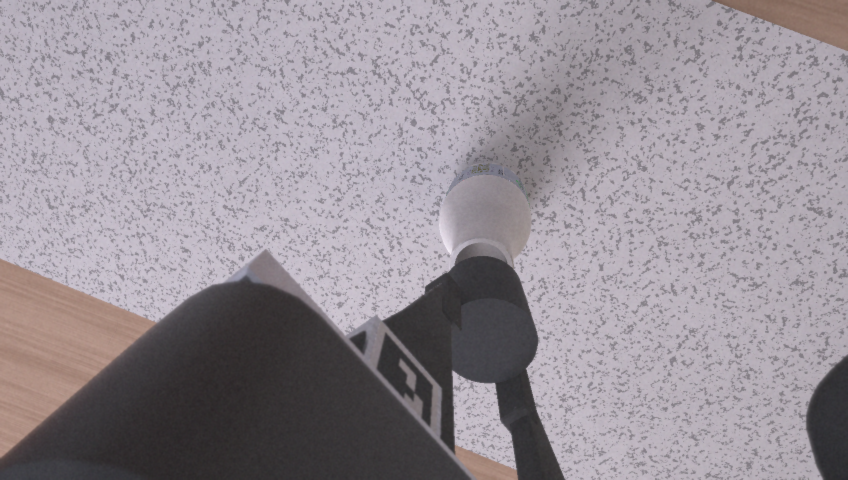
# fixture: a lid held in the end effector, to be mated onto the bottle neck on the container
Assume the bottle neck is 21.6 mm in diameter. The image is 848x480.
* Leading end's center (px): (481, 292)
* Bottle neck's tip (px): (480, 267)
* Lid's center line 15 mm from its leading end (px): (484, 316)
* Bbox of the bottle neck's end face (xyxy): [450, 238, 512, 295]
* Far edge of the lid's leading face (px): (478, 327)
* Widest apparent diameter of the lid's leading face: 81 px
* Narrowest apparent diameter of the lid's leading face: 72 px
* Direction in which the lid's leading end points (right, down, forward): [0.07, -0.34, 0.94]
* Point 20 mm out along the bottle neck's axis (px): (478, 294)
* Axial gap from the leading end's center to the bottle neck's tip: 11 mm
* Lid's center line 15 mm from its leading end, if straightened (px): (479, 316)
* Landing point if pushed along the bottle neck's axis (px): (482, 278)
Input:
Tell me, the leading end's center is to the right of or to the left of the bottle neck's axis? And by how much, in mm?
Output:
Right, 1 mm
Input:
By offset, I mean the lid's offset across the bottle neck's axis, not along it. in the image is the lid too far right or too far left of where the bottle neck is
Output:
too far right
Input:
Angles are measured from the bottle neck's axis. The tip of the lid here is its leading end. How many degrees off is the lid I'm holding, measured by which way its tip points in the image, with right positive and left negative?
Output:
-5°
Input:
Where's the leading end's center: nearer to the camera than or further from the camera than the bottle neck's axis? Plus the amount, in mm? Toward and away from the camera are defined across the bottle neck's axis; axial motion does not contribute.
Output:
Further, 4 mm
